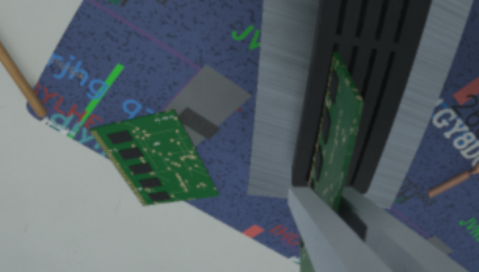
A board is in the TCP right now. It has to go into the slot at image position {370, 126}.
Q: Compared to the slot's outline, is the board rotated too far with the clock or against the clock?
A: with
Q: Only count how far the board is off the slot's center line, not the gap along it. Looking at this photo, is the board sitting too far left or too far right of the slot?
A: It's sitting too far left.
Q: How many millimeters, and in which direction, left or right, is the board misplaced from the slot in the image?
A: 22 mm, left
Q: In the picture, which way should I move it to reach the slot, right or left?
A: right
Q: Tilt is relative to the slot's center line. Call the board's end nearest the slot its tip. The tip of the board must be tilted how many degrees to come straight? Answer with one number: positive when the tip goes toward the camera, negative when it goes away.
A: +20°
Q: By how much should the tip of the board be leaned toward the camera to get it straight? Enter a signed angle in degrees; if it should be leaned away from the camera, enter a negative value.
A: 20°
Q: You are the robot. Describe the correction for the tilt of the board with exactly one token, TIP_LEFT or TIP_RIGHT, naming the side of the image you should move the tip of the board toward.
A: TIP_RIGHT
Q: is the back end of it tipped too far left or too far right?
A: right
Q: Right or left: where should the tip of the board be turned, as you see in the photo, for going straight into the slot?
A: right
